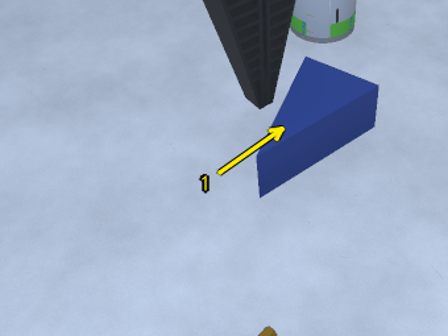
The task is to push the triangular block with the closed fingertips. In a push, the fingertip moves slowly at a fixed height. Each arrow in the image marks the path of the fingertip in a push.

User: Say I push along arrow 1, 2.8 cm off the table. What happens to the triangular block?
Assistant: It slides, and turns counterclockwise by about 20° (seen from above).
